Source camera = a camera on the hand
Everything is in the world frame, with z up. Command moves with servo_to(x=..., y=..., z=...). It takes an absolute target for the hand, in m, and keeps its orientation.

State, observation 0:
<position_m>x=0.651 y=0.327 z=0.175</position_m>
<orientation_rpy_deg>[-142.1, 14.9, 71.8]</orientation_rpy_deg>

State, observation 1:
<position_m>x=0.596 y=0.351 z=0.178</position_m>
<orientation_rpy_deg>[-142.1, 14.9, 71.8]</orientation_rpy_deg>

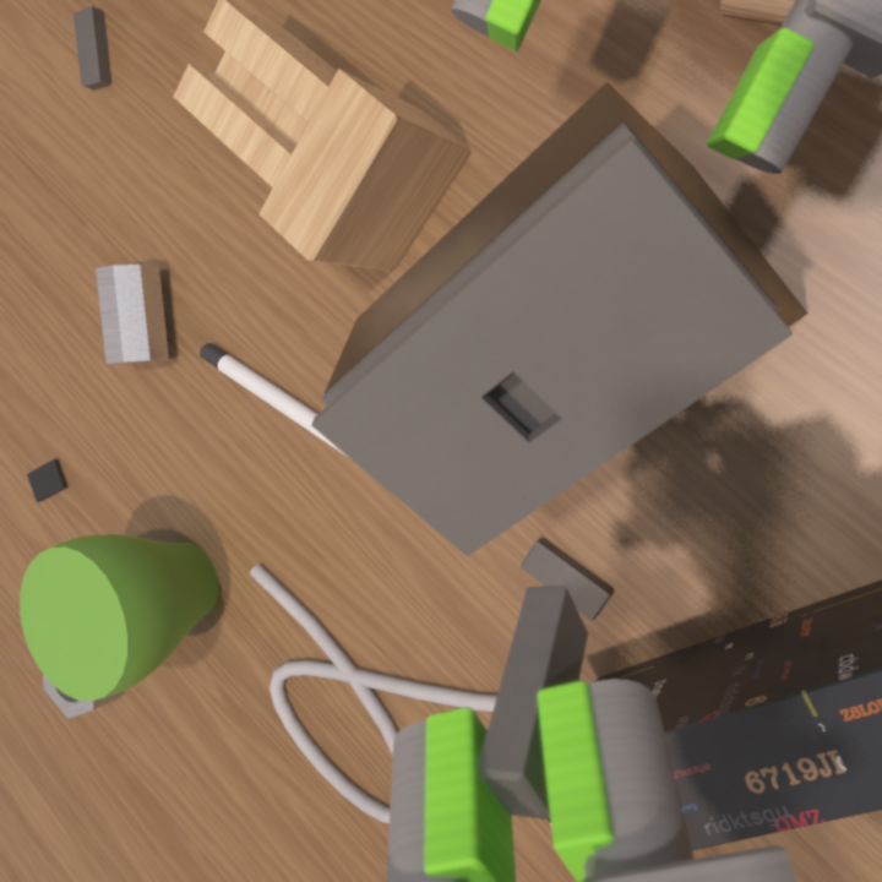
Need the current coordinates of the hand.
x=0.596 y=0.351 z=0.178
